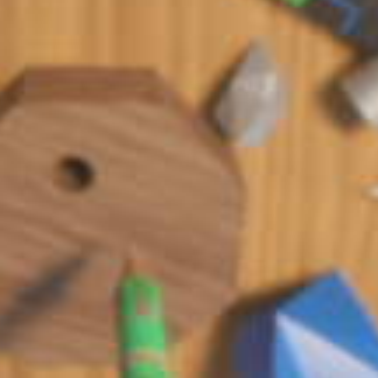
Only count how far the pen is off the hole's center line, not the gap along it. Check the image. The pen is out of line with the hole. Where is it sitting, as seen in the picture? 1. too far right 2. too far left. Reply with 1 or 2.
1
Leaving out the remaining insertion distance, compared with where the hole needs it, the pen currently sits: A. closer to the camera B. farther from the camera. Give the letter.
B
